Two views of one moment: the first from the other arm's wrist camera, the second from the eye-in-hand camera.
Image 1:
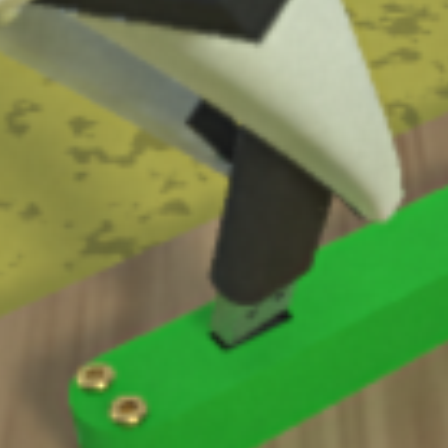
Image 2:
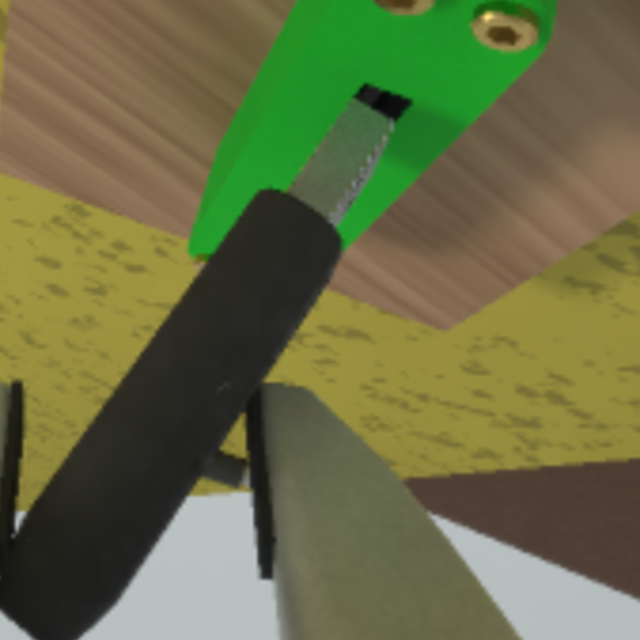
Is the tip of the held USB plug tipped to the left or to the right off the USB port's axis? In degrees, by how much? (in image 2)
Right, 18 degrees

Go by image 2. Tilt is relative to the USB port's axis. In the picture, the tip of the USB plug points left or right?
right

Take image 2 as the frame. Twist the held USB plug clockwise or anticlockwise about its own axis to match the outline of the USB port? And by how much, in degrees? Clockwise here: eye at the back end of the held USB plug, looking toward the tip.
Clockwise, 8 degrees

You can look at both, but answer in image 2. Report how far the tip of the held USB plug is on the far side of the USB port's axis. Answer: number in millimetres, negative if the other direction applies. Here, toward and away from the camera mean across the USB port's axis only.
-0.1

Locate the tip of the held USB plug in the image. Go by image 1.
(249, 316)

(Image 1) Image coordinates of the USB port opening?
(251, 326)

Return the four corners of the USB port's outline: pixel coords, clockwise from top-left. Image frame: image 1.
(206, 335), (275, 300), (295, 317), (225, 352)

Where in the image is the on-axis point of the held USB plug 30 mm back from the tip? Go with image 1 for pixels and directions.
(282, 189)

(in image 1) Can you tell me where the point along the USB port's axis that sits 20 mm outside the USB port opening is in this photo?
(239, 220)

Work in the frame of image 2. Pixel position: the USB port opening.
(368, 117)

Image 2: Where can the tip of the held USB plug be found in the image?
(363, 135)

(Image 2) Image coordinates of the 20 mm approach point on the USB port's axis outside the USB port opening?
(320, 315)

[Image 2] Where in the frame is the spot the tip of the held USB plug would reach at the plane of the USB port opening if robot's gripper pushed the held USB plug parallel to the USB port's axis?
(368, 117)

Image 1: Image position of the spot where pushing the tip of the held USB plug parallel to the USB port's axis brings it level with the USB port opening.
(250, 326)

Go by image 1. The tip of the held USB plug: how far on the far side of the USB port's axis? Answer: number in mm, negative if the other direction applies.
-0.1

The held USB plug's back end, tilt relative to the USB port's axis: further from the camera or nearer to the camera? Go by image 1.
Nearer

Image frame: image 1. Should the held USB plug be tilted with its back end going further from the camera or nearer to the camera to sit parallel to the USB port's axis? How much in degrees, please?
Further, 14 degrees
